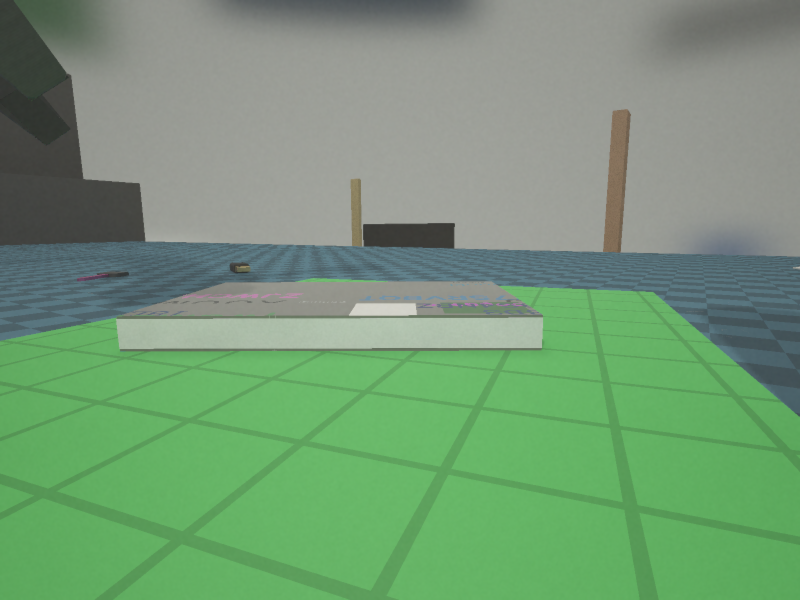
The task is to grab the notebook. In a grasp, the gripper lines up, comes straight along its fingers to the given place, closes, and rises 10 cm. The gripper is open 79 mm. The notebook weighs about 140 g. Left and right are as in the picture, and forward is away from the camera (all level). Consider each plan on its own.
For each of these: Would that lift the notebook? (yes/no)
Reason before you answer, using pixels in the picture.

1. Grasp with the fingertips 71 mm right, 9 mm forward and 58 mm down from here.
Open fingertips: [243, 272] and [318, 291]
Their height above the table: 23 mm
Way in: clear.
Between the pads: nothing. They close 8 mm short of it.
Answer: no

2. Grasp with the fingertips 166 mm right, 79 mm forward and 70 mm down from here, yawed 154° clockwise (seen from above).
Open fingertips: [420, 282] and [561, 290]
Their height above the table: 10 mm
Way in: clear.
The fingers overlap it by 5 mm from their tips.
They meet a corner or a slope.
That's too steep for friction to hold.
Answer: no
